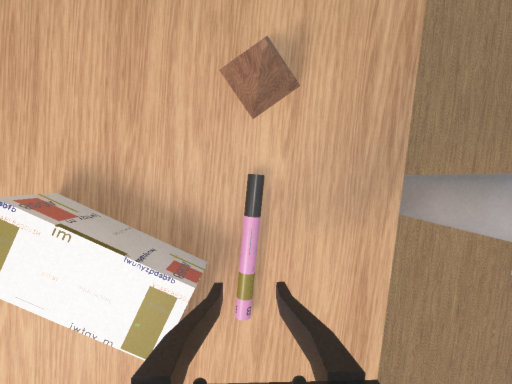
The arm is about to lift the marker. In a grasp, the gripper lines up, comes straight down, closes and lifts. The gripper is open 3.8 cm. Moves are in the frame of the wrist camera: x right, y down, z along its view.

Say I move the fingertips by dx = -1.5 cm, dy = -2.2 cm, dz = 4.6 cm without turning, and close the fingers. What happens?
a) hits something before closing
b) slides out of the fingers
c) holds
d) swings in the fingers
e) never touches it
e
